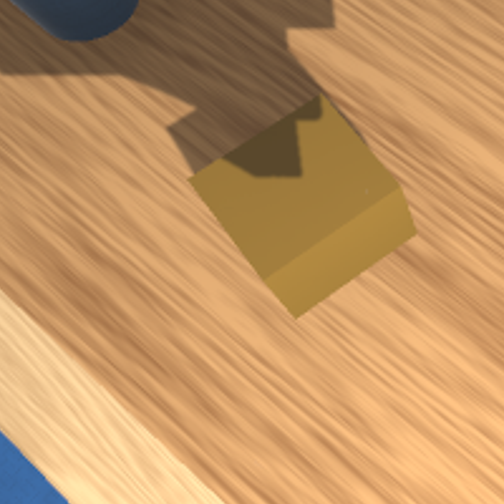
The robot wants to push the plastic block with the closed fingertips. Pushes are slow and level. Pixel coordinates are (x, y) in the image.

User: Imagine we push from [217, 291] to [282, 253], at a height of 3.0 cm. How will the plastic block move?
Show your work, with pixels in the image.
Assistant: In the image, it goes mostly right.
The center of mass is at [308, 207]. Projected to the push's height, it's at [303, 198].
The push's line passes below the center of mass.
Pushing right, below the center of mass, turns it counterclockwise.
Answer: It slides, and turns counterclockwise by about 20° (seen from above).
